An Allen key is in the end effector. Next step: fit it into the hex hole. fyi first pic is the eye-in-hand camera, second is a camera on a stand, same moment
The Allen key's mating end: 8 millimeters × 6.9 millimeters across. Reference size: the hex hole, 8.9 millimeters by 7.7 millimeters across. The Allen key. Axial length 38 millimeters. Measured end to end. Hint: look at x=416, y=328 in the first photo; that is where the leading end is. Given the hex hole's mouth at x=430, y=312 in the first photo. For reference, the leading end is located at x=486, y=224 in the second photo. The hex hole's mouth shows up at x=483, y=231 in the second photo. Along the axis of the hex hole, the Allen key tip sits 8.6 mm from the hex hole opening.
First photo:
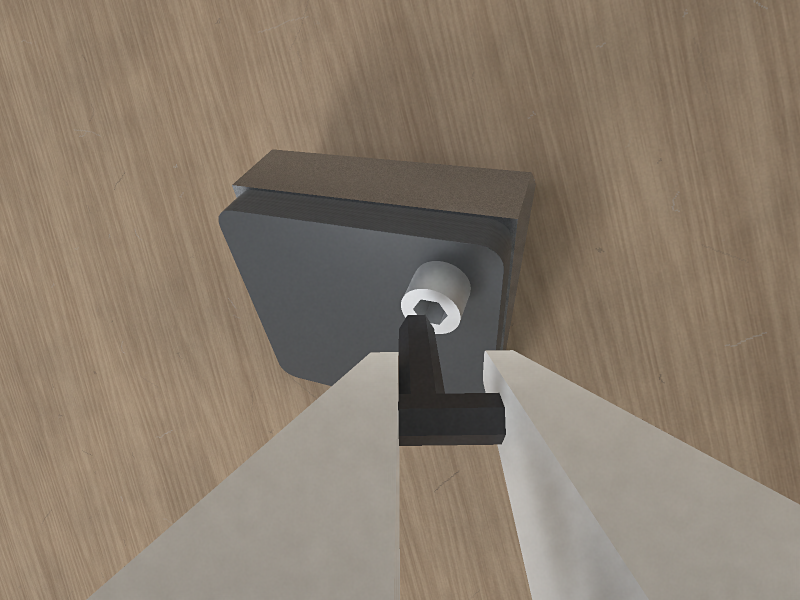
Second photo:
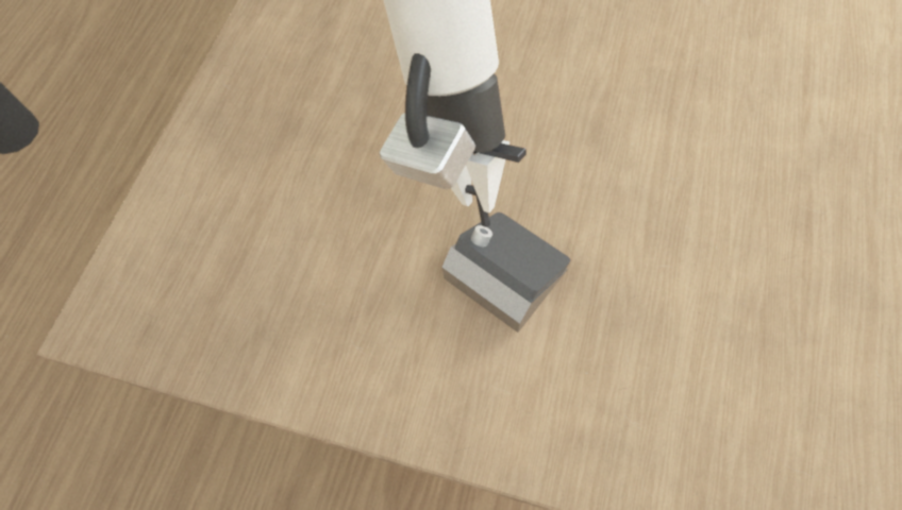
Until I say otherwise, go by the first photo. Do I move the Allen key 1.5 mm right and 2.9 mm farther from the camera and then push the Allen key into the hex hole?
Not yet. Swing the Allen key's back end 12 degrees left and 28 degrees farther from the camera, pivoting on its leading end. Then make that move, and slide it straight in.
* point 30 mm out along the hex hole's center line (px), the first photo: x=386, y=414
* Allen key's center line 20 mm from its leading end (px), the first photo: x=420, y=373
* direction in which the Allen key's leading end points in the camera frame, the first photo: [0.00, -0.39, 0.92]
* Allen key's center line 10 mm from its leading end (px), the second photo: x=484, y=215
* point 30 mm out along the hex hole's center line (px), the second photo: x=497, y=202
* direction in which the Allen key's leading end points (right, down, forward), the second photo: [0.18, 0.71, 0.67]
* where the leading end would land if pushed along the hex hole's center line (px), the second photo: x=482, y=232
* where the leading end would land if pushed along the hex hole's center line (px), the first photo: x=427, y=302
